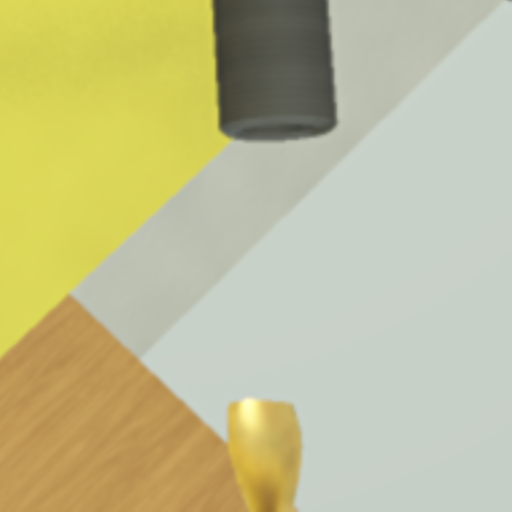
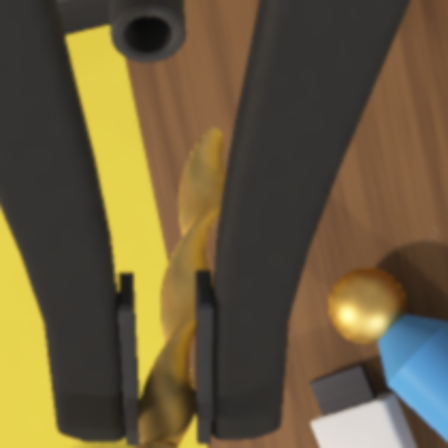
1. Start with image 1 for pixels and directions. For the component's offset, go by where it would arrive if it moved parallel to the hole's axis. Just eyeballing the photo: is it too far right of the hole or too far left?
It's too far left.
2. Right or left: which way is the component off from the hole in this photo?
It's off to the left.
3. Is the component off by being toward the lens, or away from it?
Away from the lens, 5.9 mm.
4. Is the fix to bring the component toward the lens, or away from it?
Toward the lens, 5.9 mm.
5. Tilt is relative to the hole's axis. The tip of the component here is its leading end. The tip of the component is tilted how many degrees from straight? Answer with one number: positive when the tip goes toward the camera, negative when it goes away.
-9.8°
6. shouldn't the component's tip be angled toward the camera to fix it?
yes
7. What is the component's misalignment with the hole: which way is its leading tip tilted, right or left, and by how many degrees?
Left, 3.0 degrees
